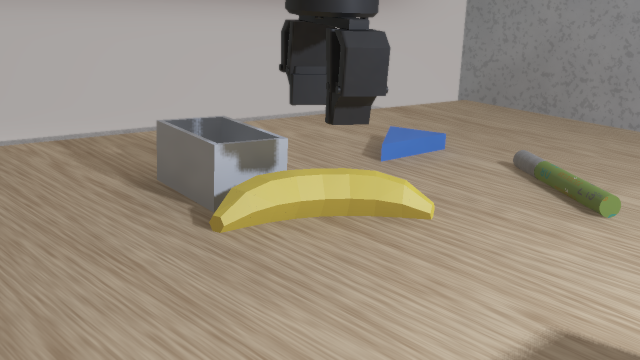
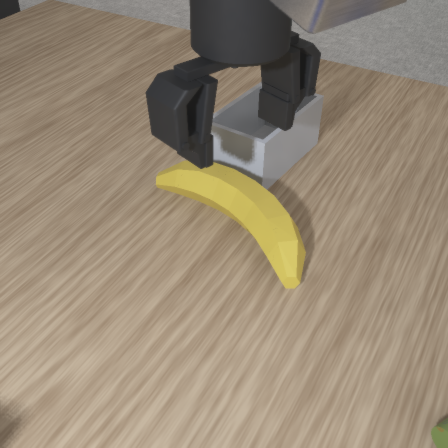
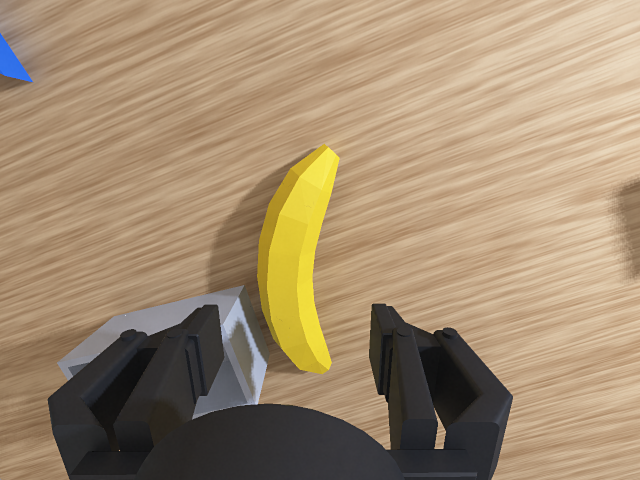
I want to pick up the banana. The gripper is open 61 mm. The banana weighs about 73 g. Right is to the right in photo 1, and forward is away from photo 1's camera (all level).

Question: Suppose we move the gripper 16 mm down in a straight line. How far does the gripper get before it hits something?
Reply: All the way
